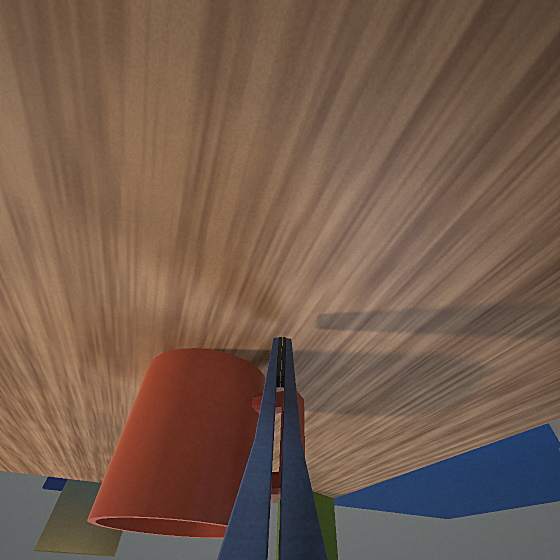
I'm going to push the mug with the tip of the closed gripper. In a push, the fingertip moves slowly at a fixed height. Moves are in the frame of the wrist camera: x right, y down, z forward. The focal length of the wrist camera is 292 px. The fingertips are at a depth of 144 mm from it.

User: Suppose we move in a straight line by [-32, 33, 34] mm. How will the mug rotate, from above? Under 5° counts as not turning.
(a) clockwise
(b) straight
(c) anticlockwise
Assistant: b

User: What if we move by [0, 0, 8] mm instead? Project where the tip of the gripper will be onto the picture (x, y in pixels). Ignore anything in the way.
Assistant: [282, 340]

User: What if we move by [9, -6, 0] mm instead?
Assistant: [300, 332]

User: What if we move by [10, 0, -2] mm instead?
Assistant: [303, 344]

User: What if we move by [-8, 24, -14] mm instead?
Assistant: [263, 403]
